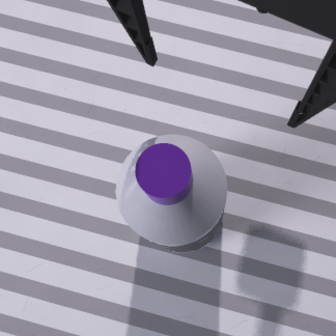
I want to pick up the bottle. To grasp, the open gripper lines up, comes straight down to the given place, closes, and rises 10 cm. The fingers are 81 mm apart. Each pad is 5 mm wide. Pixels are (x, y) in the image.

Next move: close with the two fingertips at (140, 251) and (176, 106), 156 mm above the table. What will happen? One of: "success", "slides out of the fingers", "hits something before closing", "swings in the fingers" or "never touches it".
success
